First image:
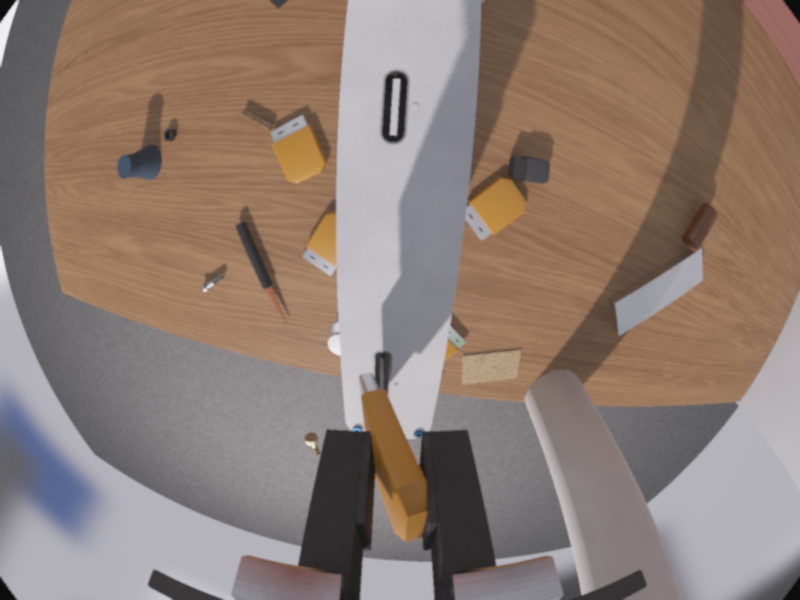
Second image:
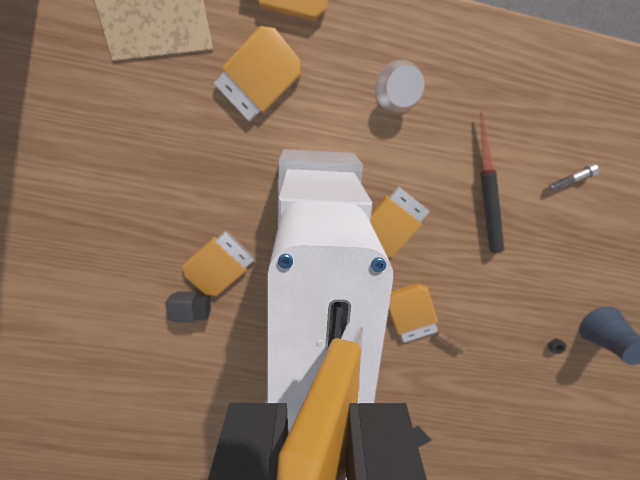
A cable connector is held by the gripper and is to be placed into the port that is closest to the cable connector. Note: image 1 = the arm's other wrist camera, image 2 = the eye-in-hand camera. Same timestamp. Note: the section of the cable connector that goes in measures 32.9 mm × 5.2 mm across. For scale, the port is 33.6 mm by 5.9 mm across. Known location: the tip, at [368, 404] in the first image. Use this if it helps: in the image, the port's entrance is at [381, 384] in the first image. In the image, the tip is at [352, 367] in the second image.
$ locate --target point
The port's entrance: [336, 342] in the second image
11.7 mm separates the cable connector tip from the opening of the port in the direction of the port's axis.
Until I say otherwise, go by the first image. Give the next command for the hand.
Swing the cable connector's back end 20 degrees left, pivoting on its tip. Turn it 3 degrees clockwise, as seen from its back end. Move the cable connector 4.3 mm right. Then slide it straight in.
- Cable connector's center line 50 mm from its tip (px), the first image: [412, 521]
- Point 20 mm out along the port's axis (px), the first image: [377, 420]
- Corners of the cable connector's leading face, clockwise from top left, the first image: [358, 373], [372, 371], [376, 428], [364, 431]
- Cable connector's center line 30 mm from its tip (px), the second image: [325, 449]
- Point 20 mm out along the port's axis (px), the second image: [341, 386]
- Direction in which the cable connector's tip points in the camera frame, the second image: [0.30, -0.34, 0.89]
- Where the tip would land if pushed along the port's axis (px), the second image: [348, 343]
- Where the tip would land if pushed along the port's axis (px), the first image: [371, 383]
